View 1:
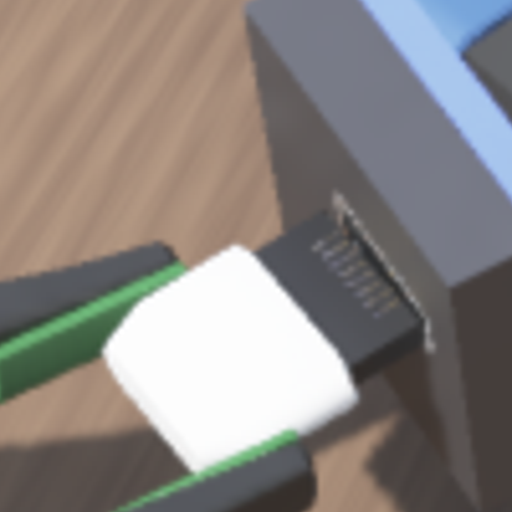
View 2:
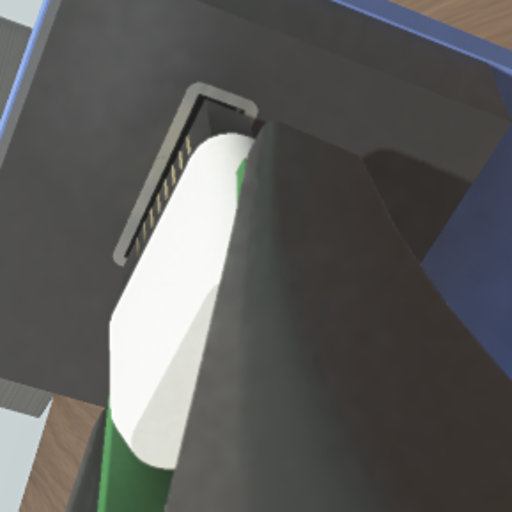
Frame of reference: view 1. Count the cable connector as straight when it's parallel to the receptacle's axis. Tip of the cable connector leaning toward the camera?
No
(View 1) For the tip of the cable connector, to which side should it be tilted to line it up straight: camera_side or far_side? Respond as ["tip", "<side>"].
["tip", "camera_side"]
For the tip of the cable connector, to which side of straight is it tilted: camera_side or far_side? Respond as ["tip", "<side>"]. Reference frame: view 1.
["tip", "far_side"]
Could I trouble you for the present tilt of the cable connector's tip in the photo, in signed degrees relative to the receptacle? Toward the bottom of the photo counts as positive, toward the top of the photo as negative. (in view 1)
-5.0°
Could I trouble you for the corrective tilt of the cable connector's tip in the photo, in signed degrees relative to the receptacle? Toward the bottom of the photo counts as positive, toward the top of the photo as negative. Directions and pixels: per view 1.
+5.0°
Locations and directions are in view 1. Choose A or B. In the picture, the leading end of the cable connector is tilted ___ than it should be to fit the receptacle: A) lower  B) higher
B
